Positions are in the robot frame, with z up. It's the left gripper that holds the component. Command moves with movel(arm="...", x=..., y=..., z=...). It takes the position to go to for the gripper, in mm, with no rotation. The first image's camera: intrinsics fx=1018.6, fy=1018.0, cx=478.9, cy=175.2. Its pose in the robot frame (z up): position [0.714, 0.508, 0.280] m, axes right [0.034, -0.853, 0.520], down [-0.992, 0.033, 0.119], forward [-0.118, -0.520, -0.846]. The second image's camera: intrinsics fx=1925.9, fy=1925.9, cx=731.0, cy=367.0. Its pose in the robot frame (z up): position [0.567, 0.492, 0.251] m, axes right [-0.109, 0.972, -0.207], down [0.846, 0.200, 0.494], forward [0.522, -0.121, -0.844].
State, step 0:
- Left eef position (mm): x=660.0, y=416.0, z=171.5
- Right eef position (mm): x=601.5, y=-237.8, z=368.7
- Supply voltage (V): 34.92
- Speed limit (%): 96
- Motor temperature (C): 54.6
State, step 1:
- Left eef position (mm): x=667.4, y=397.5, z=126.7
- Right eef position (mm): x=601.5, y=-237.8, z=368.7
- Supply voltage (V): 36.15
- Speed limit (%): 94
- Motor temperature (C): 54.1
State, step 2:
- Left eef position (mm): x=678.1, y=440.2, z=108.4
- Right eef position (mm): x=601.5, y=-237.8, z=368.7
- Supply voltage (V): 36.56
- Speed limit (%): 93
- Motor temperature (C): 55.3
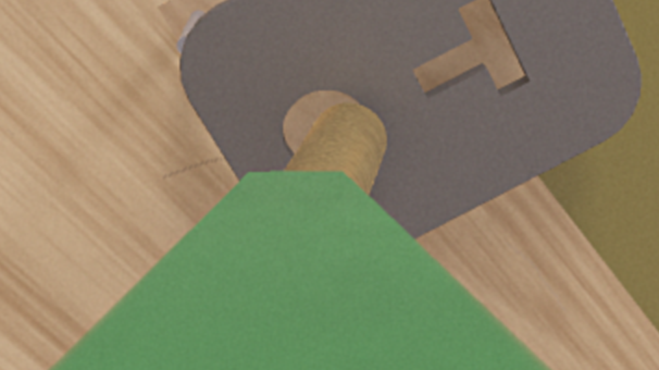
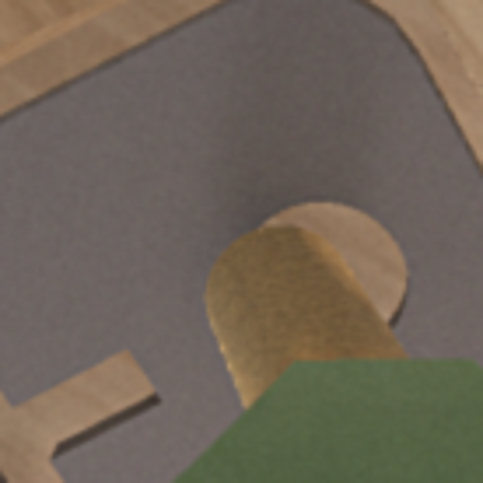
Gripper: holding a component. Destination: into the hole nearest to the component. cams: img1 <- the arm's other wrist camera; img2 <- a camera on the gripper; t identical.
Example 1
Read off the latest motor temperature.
55.3 C
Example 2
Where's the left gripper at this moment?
x=678.1, y=440.2, z=108.4
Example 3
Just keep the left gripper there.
movel(arm="left", x=678.1, y=440.2, z=108.4)
